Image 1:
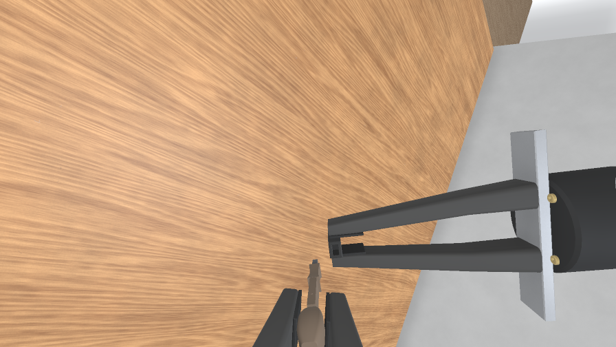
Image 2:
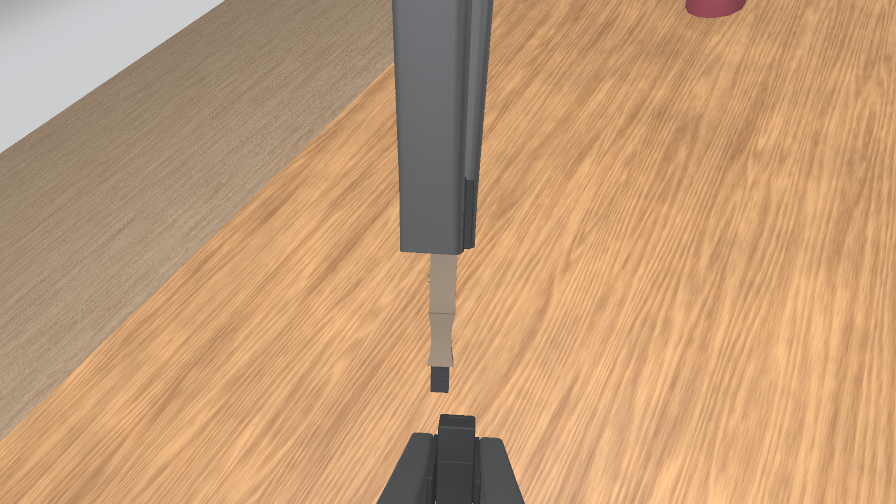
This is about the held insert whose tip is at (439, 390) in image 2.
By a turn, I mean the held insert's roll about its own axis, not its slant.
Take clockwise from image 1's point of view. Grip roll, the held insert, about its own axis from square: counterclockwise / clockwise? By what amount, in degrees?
counterclockwise, 12°
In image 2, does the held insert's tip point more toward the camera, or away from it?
away
